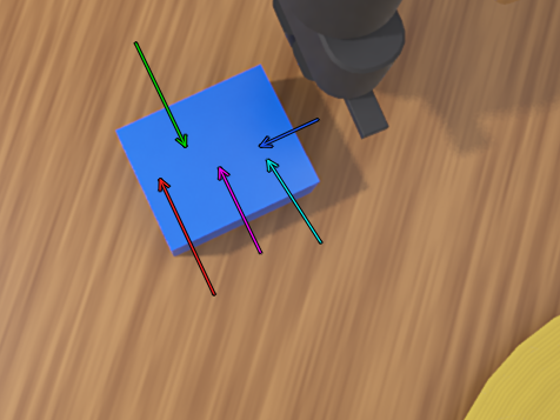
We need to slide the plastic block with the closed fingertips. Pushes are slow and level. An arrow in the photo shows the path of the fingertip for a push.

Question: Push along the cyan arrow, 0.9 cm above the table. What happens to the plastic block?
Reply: It slides, and turns counterclockwise by about 25° (seen from above).
